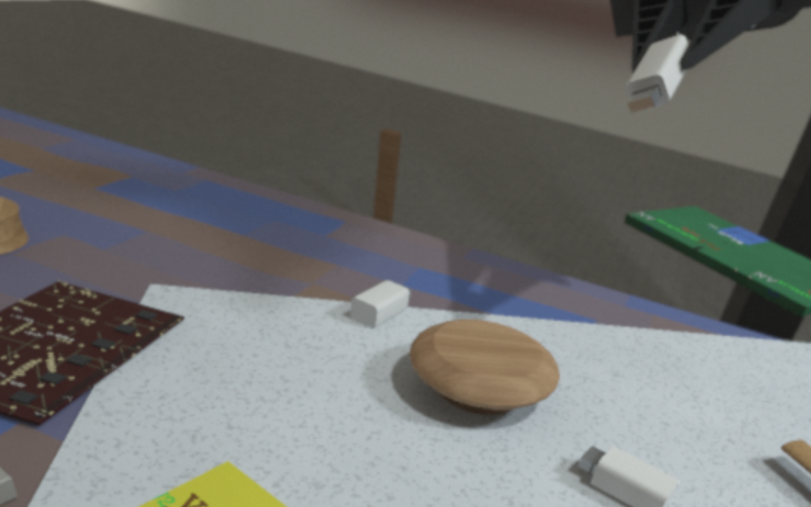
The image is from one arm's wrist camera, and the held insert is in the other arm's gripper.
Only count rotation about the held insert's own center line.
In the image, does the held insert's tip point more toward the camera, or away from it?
Toward
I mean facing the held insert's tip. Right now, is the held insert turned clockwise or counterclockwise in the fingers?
Counterclockwise
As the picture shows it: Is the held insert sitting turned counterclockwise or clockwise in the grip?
Counterclockwise
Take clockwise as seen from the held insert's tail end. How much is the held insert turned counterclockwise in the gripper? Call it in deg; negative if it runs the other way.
-10
